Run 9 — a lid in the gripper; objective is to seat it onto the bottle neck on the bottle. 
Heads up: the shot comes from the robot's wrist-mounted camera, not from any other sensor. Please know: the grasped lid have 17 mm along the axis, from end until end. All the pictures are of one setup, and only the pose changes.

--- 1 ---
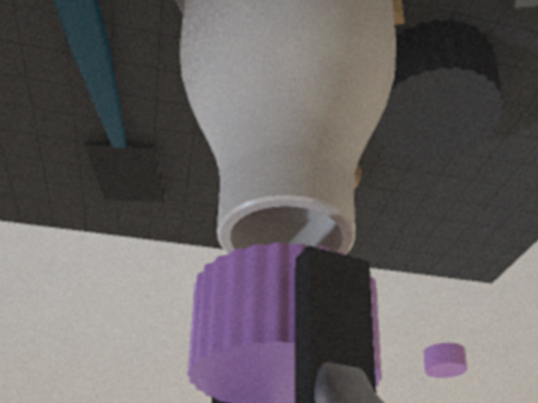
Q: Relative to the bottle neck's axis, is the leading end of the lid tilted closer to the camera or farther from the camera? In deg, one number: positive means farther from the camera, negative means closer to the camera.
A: 0
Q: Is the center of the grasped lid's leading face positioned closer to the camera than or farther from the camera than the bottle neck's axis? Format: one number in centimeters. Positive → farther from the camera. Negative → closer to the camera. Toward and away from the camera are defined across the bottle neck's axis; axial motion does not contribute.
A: 0.00
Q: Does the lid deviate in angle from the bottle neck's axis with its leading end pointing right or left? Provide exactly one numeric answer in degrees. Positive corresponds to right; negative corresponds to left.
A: 0
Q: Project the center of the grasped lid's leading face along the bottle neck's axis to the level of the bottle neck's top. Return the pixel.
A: (286, 239)
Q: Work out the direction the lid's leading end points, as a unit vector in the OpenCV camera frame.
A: [0.00, -0.91, 0.42]

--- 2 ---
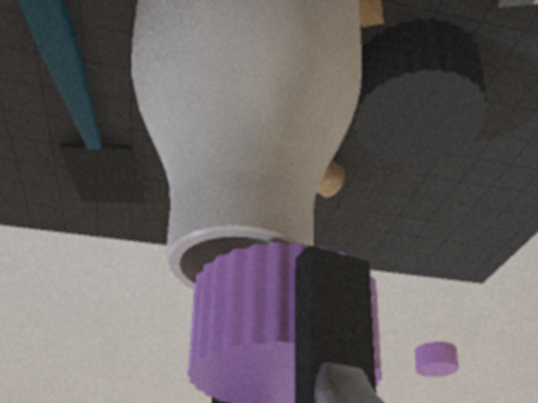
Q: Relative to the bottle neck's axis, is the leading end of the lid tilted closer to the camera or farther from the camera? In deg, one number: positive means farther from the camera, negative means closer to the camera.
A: 1
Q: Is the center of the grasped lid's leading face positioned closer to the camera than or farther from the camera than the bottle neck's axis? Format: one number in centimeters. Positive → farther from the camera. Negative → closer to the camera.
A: 0.35
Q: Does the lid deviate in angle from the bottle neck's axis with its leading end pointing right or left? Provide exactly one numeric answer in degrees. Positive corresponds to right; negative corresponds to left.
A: 0
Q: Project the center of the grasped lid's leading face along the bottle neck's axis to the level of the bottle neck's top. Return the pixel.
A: (286, 279)
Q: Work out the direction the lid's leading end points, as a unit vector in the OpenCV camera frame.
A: [0.00, -0.91, 0.42]

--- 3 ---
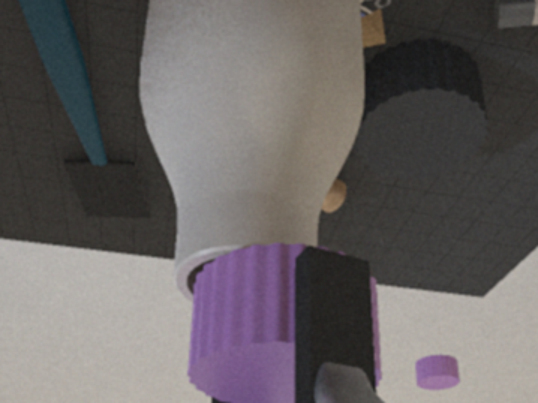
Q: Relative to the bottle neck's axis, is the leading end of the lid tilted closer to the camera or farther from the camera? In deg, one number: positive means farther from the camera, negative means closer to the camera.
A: 0
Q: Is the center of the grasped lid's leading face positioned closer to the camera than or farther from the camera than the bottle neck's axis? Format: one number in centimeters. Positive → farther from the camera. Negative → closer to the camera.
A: 0.04
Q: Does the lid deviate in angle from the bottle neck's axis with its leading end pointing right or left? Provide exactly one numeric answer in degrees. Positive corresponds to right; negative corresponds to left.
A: 0
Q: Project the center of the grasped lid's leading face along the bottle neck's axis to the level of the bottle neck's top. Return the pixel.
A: (286, 288)
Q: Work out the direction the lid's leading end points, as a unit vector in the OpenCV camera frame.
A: [0.00, -0.91, 0.42]

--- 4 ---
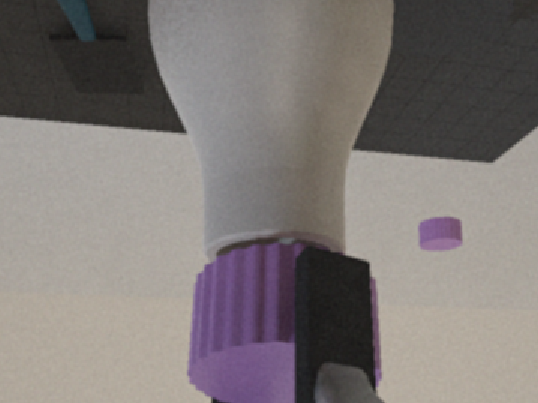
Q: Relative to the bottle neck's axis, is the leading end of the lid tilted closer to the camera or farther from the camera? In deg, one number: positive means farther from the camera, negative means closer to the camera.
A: 15
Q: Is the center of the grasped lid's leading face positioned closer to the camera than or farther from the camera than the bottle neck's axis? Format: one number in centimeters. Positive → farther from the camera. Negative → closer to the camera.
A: 0.09
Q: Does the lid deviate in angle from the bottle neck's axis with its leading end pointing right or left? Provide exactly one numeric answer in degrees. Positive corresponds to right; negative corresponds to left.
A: 1
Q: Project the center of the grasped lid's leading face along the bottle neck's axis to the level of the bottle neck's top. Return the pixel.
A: (285, 257)
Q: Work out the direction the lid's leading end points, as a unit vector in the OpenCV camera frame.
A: [0.00, -0.91, 0.42]

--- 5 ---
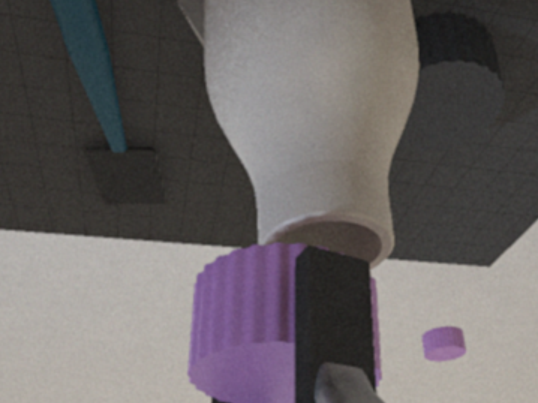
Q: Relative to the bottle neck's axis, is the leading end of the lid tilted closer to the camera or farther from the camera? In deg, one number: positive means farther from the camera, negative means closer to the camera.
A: 1
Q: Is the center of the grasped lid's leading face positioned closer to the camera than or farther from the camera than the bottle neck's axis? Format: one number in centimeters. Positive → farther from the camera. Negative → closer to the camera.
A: -0.32
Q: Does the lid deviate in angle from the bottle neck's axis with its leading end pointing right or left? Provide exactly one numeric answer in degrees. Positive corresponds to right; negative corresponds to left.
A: 3
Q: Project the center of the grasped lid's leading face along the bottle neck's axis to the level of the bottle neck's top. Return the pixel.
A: (283, 245)
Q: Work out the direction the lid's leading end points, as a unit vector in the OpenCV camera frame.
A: [0.00, -0.91, 0.42]

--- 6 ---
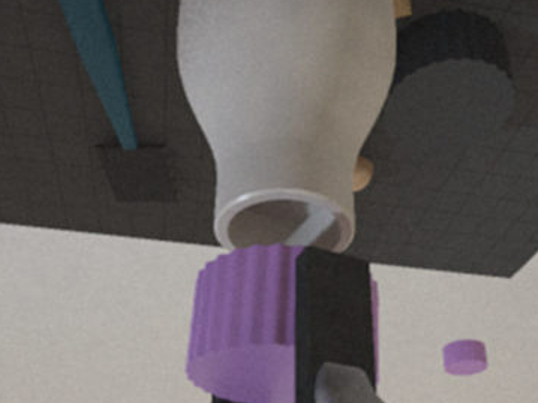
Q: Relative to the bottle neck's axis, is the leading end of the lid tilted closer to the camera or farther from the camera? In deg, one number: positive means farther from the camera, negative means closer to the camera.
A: -1
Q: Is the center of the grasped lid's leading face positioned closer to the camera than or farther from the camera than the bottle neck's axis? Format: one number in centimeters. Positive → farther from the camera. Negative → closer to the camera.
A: 0.19
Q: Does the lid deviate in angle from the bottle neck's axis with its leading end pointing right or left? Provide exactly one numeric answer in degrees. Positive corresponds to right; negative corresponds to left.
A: 2
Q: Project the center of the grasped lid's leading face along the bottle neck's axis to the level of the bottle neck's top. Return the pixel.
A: (287, 239)
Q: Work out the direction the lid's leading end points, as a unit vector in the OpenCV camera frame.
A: [0.04, -0.92, 0.39]

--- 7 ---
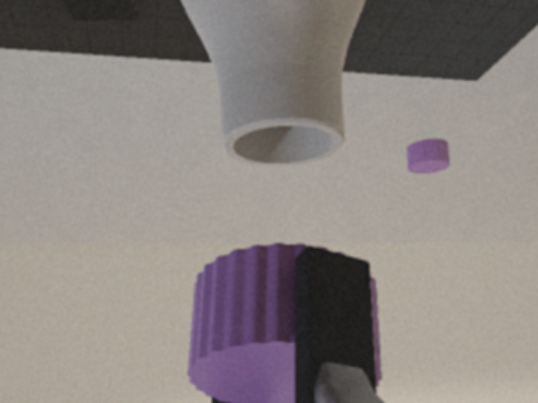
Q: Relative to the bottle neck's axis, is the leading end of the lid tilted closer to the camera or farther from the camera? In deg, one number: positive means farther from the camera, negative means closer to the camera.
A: 20
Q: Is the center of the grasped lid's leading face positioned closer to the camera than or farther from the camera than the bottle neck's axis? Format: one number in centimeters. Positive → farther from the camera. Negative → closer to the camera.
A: -1.58
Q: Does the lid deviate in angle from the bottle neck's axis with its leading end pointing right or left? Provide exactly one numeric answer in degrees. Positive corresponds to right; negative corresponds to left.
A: 3
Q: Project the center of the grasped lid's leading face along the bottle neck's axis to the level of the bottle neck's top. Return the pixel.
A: (275, 114)
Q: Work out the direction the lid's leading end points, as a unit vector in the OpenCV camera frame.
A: [0.00, -0.91, 0.42]

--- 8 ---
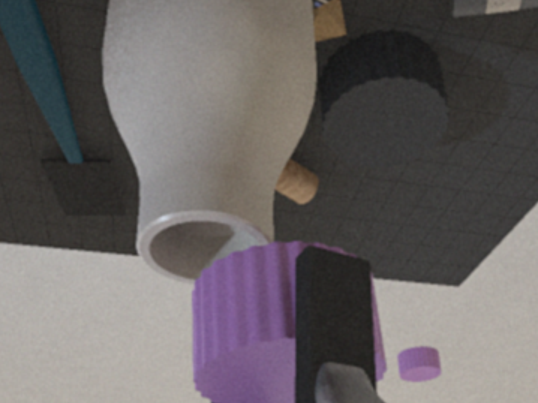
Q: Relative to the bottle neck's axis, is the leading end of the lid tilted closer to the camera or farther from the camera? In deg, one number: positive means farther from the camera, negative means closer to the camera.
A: 1
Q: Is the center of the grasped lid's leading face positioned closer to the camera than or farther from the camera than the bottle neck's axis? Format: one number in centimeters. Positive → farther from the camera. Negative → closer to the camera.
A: -0.33
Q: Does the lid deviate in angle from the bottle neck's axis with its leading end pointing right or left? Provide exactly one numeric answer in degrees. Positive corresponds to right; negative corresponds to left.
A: -3
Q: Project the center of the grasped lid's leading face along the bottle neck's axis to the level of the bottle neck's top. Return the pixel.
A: (282, 244)
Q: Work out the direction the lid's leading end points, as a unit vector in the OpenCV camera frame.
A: [-0.09, -0.89, 0.44]
